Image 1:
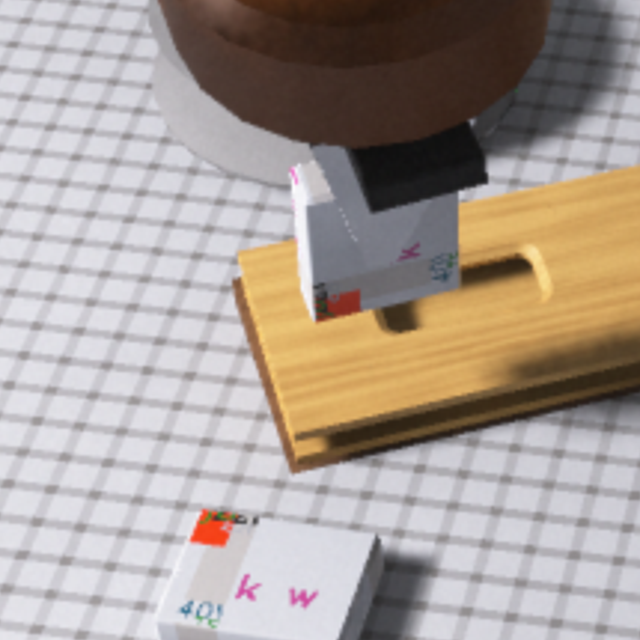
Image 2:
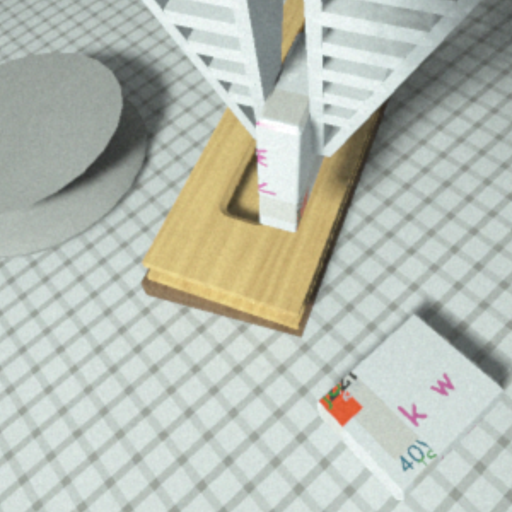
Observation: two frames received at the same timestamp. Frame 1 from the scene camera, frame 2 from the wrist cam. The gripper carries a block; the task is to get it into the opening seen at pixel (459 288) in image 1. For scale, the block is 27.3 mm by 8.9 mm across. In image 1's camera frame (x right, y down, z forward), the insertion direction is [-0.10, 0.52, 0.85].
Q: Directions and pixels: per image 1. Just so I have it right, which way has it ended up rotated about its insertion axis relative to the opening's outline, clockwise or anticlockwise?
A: Anticlockwise

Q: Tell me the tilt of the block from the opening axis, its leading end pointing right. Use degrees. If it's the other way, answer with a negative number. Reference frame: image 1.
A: -2

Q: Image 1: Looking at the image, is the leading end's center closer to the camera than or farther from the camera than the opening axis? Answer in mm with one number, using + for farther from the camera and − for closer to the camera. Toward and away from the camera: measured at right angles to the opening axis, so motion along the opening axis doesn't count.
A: -20

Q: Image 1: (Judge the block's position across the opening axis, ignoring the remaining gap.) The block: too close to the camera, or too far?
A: Too close
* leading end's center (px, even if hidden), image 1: (380, 290)
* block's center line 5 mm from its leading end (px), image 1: (379, 273)
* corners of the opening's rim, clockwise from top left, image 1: (372, 280), (528, 246), (546, 296), (389, 331)
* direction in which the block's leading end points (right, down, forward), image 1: [-0.12, 0.52, 0.85]
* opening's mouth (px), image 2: (263, 174)
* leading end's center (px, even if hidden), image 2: (295, 184)
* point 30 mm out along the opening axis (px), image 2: (259, 103)
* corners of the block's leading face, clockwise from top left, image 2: (296, 142), (323, 149), (293, 231), (264, 223)
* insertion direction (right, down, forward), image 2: [0.02, 0.54, 0.84]
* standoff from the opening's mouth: 26 mm
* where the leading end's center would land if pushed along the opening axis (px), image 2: (294, 240)
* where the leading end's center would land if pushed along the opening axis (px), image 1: (388, 375)
